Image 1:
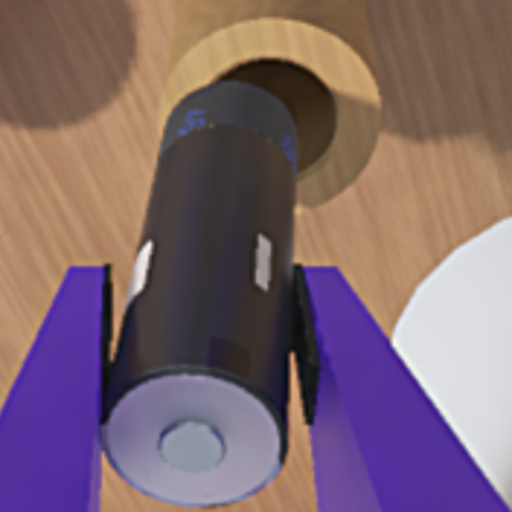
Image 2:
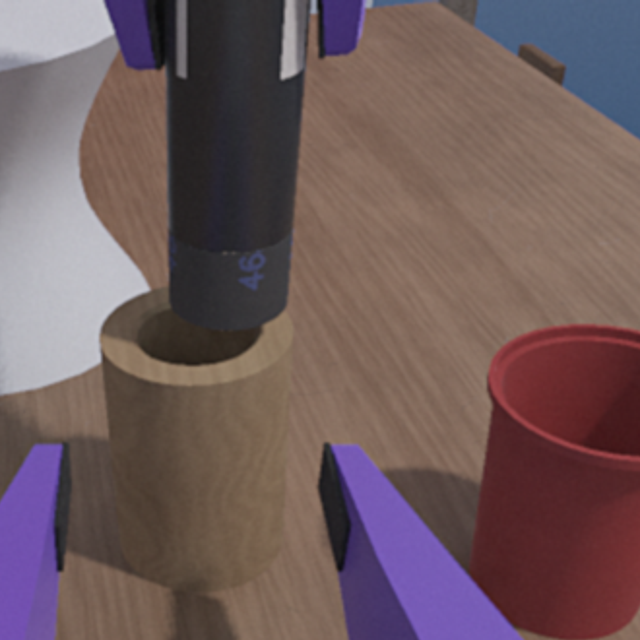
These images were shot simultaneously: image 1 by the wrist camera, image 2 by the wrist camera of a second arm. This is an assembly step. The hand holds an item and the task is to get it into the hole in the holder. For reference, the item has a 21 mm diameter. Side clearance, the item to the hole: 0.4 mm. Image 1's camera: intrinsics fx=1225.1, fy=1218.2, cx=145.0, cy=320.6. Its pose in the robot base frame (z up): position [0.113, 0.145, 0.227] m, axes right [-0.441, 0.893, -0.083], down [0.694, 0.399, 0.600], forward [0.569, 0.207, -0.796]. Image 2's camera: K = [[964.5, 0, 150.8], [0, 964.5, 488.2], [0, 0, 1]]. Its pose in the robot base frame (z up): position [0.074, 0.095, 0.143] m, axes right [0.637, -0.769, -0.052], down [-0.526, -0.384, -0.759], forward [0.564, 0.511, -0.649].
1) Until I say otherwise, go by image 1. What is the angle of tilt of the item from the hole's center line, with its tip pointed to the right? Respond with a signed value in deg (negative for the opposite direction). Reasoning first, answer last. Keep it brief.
Tip at x=229, y=141
50 mm back along its center line: x=206, y=333
If it were straight, that would be at x=218, y=337
The difference has a component of 12.2 px to the left
At about 8.16 px/mm, that's 12.2 / 8.16 = 1.5 mm
Its back end leans asin(1.5 / 50) = 2° that way, so its tip points to the right
Final answer: +2
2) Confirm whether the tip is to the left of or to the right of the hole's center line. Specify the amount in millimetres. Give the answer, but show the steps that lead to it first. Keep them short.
Tip at x=229, y=141, hole at x=268, y=123
Gap along the axis ≈ 6.7 mm
Pushed straight in, it lands at x=231, y=121
Its miss has a component of 37.8 px to the left
Scale that way ≈ 6.29 px/mm
Offset = 37.8 / 6.29 = 6.0 mm
Final answer: 6.0 mm left
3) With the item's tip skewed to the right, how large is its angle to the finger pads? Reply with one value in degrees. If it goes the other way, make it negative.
+7
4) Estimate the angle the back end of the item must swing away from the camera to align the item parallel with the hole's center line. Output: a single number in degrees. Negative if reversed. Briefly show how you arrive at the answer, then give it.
Tip at x=229, y=141
50 mm back along its center line: x=206, y=333
If it were straight, that would be at x=218, y=337
The difference has a component of 3.6 px nearer to the camera
At about 6.42 px/mm, that's 3.6 / 6.42 = 0.6 mm
Its back end leans asin(0.6 / 50) = 1° that way, so its tip points further from the camera
Final answer: +1
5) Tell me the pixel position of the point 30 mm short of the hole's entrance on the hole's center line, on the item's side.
x=268, y=223
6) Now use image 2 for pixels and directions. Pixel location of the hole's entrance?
x=195, y=330
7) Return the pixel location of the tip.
x=228, y=300
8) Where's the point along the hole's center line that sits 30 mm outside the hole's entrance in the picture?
x=191, y=170
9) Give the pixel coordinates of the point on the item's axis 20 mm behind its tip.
x=231, y=192
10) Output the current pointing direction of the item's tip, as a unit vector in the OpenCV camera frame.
[0.03, 0.75, 0.66]
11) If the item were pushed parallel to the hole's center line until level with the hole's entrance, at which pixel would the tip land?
x=228, y=333
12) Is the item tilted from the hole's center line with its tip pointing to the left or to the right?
left
